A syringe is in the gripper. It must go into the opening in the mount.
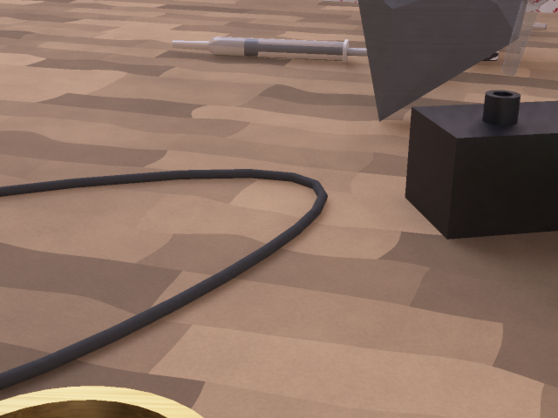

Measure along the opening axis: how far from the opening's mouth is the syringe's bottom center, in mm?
4.9 mm
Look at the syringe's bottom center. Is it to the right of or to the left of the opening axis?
Right
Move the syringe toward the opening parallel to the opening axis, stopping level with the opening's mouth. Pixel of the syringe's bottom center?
(506, 91)
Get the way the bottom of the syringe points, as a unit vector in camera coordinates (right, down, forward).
[-0.13, 0.80, 0.58]
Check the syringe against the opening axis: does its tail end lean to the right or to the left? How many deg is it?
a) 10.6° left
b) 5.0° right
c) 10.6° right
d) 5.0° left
c
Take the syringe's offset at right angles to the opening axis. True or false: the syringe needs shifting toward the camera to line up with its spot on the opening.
True
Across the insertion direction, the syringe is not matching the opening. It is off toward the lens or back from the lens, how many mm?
Back from the lens, 3.6 mm.
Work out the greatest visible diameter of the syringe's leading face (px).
15 px
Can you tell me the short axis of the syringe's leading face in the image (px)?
6 px
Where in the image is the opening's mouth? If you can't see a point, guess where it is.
(502, 94)
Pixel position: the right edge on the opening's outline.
(513, 94)
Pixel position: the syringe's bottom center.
(508, 72)
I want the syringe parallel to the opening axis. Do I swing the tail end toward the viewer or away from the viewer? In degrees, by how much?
Away, 12.4°
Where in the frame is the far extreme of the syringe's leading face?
(509, 69)
